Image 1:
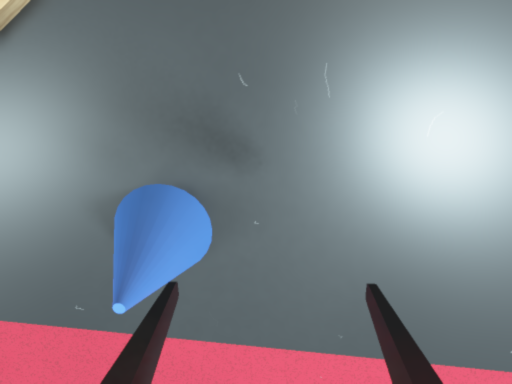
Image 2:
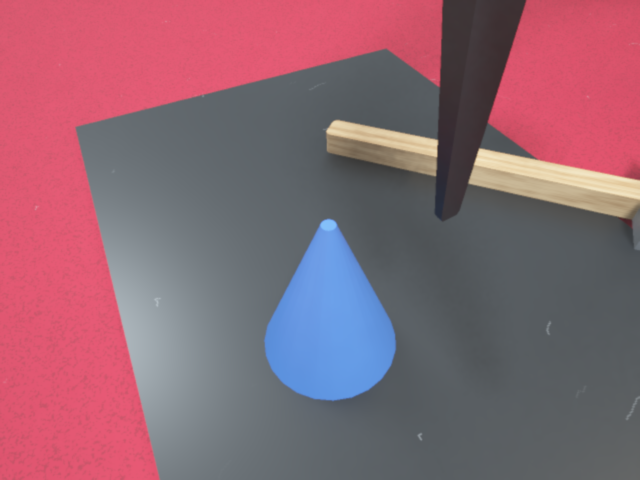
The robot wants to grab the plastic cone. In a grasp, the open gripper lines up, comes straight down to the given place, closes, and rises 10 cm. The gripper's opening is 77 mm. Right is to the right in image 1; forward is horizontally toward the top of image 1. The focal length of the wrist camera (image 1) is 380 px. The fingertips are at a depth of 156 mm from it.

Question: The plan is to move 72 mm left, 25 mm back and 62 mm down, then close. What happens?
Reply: It's held firmly, and lifts cleanly.

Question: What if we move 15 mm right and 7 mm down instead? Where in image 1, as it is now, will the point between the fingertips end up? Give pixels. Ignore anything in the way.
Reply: (306, 280)
